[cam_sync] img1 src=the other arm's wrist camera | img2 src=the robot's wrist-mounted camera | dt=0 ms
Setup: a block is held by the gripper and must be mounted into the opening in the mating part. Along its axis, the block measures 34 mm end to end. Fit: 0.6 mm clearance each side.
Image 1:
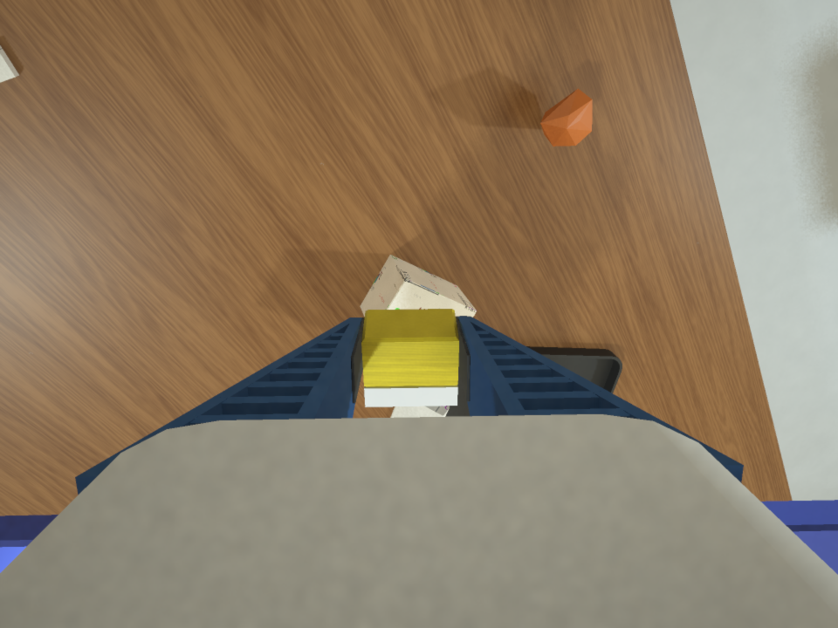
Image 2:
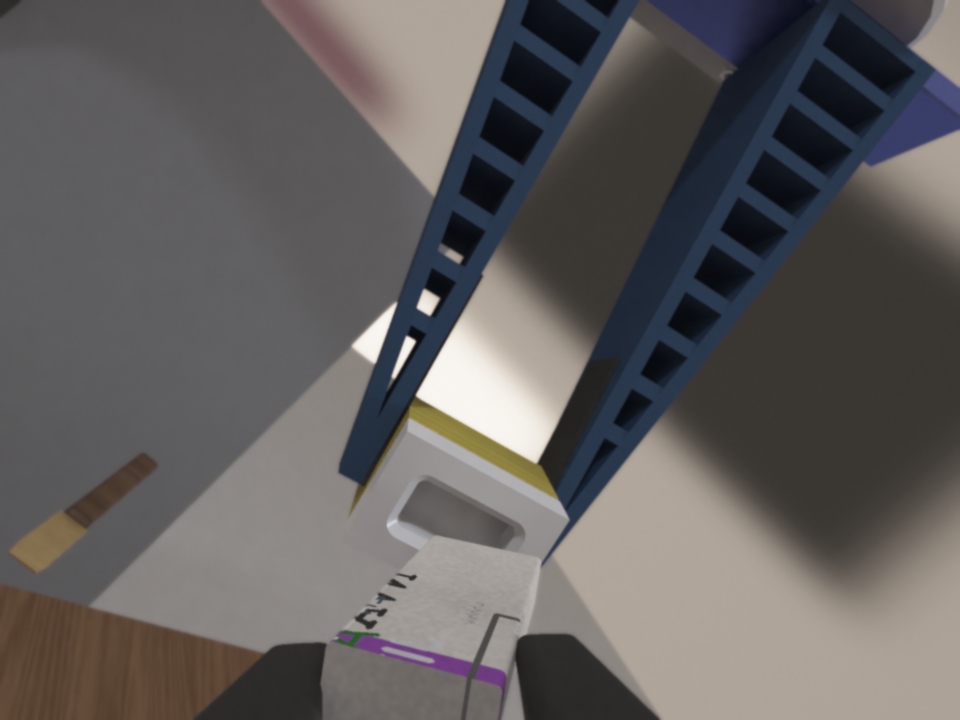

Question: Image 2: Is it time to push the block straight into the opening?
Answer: Not yet. Swing the block's rear end 15 degrees to the right and 13 degrees away from the viewer, pivoting on its tip. Roll it 23 degrees clockwise, as seen from its rear end. Shift the block 2.8 mm to the left and 3.9 mm toward the viewer. Then guide it straight in.
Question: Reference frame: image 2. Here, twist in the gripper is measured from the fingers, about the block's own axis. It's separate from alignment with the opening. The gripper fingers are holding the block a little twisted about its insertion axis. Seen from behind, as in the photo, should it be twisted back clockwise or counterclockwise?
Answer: Counterclockwise
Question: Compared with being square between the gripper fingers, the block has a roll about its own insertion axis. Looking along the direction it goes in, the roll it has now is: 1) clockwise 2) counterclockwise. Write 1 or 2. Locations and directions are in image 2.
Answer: 1
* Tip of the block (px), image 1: (425, 399)
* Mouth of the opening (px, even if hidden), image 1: (411, 387)
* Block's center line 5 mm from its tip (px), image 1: (420, 411)
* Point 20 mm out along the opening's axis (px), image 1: (411, 436)
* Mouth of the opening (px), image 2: (457, 530)
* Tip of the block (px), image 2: (482, 570)
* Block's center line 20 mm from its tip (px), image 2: (446, 632)
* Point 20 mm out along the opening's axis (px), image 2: (465, 608)
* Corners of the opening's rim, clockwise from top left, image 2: (421, 480), (519, 533), (491, 577), (393, 526)
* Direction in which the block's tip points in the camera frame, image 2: [0.20, 0.01, 0.98]
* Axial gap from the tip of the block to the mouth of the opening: 5.7 mm
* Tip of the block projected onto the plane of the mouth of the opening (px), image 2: (478, 550)
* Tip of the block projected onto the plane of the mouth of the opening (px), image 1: (425, 385)
